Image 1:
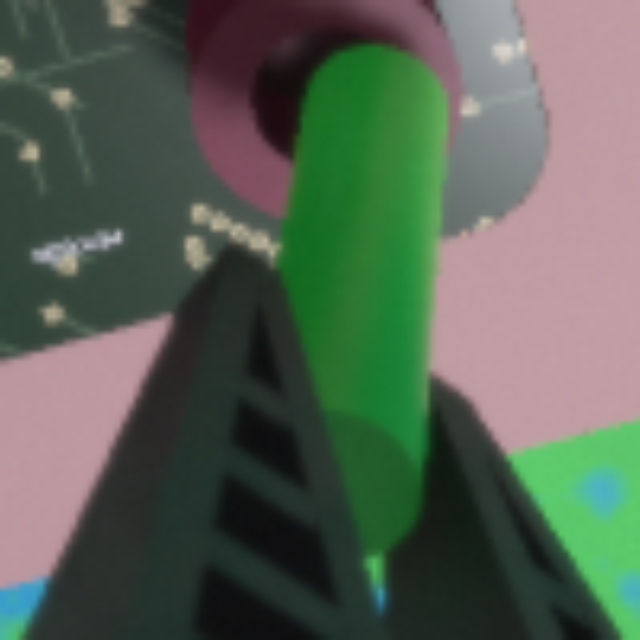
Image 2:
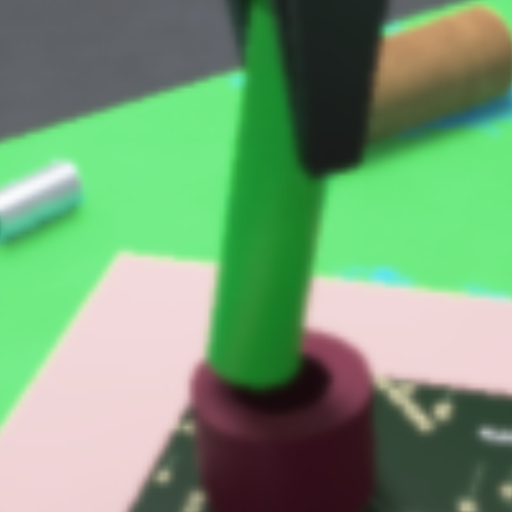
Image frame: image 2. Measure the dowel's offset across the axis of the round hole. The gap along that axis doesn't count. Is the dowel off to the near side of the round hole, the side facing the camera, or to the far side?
far
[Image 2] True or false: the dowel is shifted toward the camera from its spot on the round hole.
False
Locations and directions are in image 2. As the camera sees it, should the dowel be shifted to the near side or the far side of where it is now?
the near side
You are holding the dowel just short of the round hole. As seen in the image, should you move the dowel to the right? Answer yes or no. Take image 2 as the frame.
Yes
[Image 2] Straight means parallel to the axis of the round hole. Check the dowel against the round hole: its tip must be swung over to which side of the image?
Right
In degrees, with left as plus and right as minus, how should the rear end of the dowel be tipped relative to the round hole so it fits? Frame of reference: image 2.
+11°
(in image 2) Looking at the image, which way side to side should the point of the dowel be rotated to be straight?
Right
